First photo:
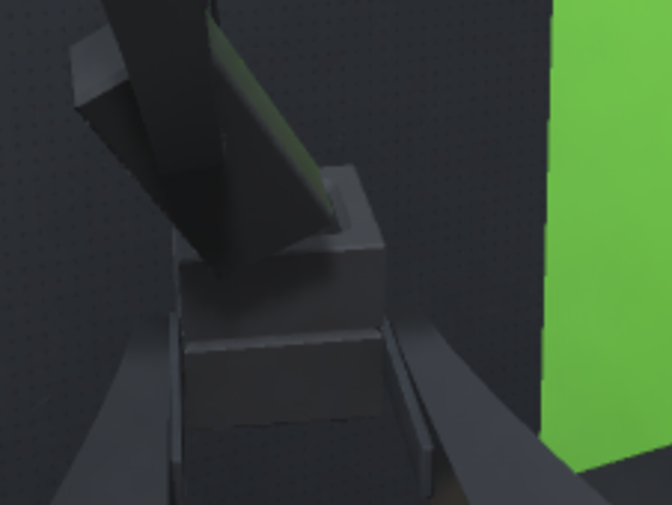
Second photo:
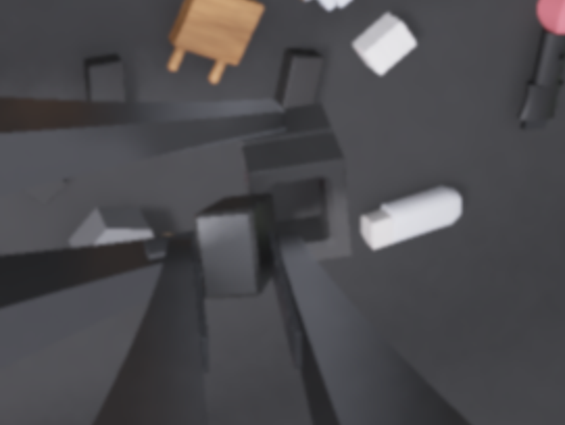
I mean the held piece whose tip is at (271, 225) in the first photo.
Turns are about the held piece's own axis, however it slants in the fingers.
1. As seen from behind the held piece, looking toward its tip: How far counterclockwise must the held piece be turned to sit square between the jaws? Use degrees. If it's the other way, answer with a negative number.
-3.1

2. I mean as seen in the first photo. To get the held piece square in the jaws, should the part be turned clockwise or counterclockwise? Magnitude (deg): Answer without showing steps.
3.1° clockwise
